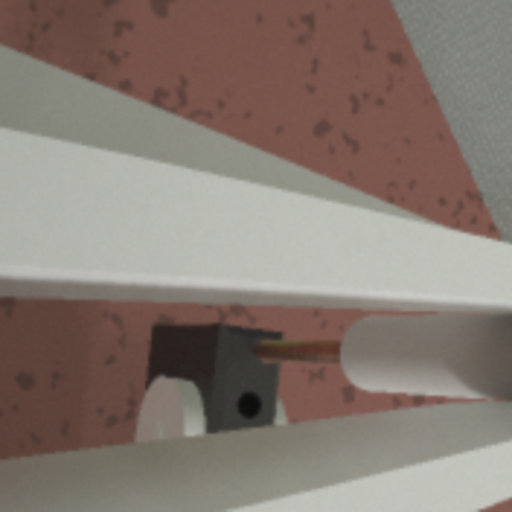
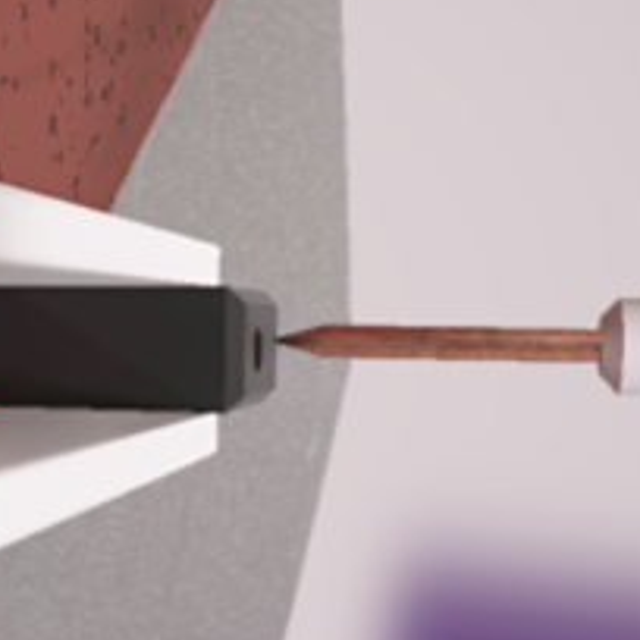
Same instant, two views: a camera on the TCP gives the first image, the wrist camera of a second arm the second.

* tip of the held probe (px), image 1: (251, 350)
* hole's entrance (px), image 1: (249, 404)
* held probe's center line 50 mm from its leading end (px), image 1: (424, 354)
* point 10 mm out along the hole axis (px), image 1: (277, 408)
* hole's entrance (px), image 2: (258, 349)
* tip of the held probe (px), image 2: (274, 340)
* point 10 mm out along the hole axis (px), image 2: (355, 351)
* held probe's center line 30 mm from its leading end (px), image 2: (550, 345)
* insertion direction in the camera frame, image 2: [-0.96, -0.02, 0.27]
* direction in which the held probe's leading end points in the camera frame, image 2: [-0.96, -0.02, 0.27]
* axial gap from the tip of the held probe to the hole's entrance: 0.1 mm
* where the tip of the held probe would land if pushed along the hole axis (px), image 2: (273, 340)
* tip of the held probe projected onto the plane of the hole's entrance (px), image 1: (250, 350)
